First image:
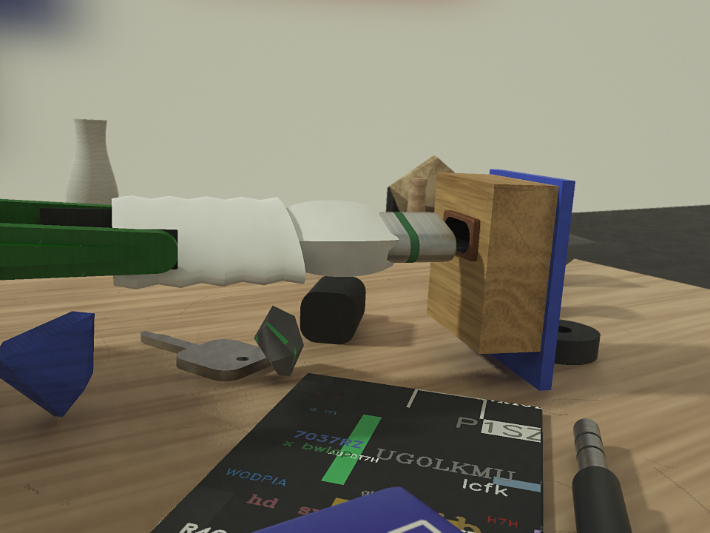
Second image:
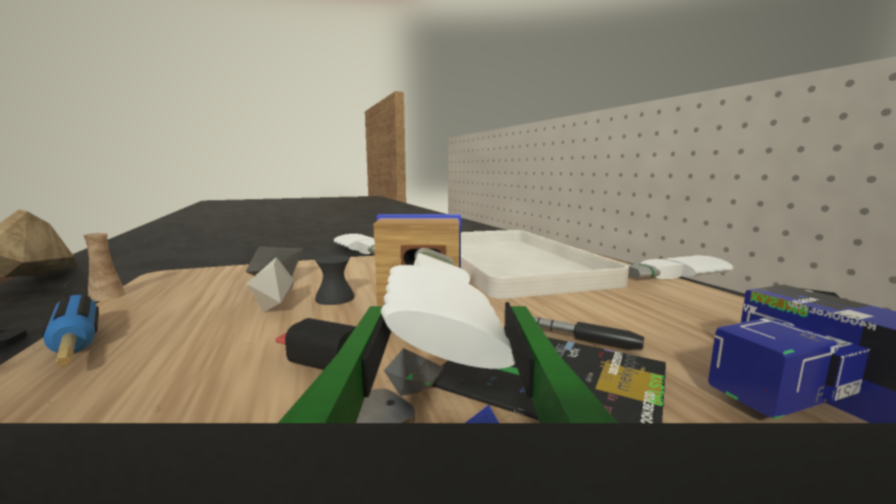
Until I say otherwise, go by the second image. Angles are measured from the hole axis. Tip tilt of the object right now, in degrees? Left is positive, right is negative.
+5°
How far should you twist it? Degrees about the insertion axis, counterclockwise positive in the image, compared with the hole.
+22
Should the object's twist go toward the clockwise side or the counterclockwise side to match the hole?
counterclockwise
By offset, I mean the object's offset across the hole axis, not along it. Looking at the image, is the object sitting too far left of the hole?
No
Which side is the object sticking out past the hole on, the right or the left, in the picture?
right
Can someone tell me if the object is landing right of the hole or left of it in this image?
It's landing right of it.
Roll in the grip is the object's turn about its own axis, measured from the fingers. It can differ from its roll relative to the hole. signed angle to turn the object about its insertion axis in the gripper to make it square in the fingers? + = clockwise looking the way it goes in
-22°
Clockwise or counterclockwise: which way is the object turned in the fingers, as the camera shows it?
clockwise
